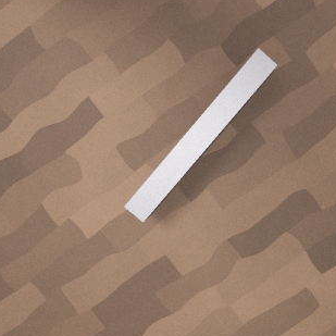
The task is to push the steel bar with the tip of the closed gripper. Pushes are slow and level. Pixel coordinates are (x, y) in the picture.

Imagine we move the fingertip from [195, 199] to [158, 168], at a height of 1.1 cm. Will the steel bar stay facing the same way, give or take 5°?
No
